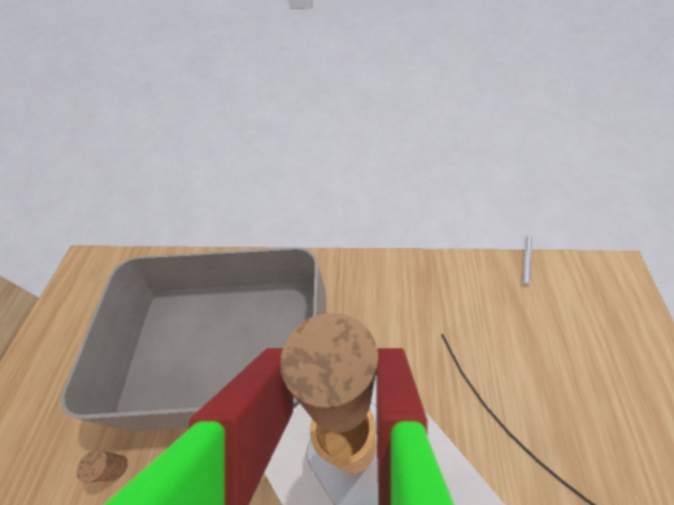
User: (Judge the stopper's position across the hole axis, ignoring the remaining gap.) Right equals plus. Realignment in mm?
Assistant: -2.5 mm
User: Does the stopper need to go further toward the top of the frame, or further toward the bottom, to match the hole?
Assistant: Further toward the bottom
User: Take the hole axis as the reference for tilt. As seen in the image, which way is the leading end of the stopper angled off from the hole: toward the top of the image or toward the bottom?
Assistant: bottom
